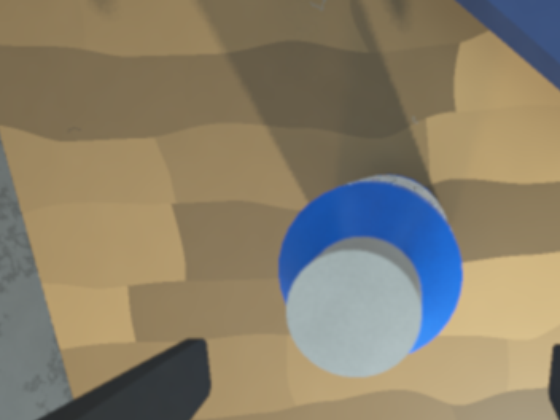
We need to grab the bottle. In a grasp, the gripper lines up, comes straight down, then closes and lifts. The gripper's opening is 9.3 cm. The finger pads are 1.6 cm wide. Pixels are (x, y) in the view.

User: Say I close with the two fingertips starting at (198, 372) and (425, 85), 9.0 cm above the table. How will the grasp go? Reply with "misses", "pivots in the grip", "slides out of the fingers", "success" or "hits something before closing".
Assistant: slides out of the fingers
